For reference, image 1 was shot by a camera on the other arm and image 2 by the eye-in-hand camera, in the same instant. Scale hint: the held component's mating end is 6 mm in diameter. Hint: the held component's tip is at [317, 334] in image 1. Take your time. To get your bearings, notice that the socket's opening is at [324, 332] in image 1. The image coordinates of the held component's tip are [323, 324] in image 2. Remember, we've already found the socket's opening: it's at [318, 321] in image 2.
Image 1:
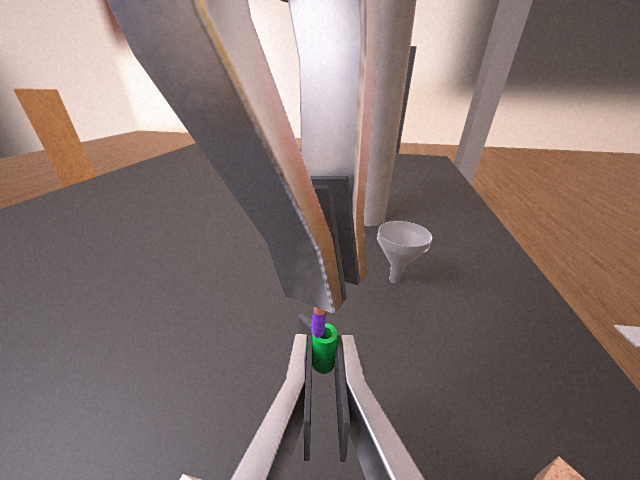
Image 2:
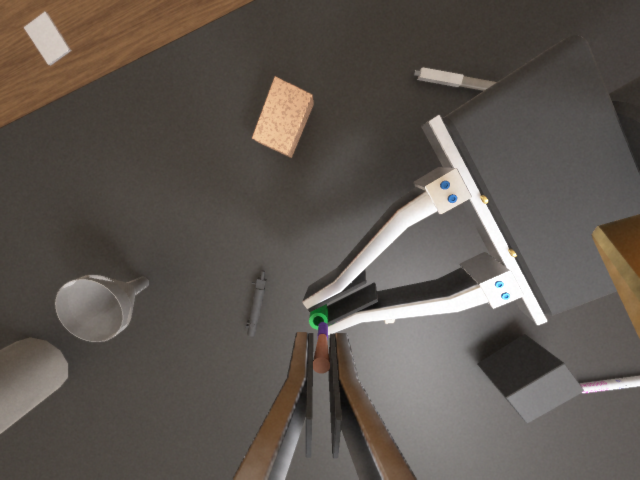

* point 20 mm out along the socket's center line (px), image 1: [326, 302]
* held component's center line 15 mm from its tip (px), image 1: [319, 312]
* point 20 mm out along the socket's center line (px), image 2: [317, 339]
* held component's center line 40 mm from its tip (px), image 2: [321, 363]
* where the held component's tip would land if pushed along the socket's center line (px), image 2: [323, 324]
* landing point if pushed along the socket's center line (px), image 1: [317, 335]

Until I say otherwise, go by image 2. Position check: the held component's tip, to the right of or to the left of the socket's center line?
right

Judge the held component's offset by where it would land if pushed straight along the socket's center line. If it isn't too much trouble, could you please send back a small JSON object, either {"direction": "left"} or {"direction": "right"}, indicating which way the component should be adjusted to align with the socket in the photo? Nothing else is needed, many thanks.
{"direction": "left"}

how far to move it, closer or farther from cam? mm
closer, 2 mm

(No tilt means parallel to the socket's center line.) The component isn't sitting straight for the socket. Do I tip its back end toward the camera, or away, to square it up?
Away

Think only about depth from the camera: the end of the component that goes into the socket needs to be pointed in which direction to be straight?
Toward the camera
